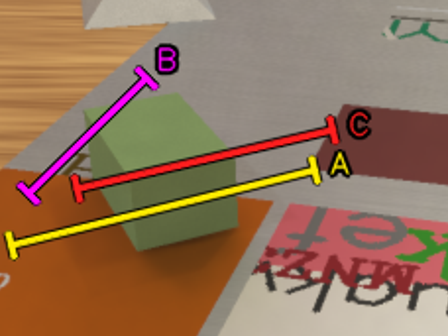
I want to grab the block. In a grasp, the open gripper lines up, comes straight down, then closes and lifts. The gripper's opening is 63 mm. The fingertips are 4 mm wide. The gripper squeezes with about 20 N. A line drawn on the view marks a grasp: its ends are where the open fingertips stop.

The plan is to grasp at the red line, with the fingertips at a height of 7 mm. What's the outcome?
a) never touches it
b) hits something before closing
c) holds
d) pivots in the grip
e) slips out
c
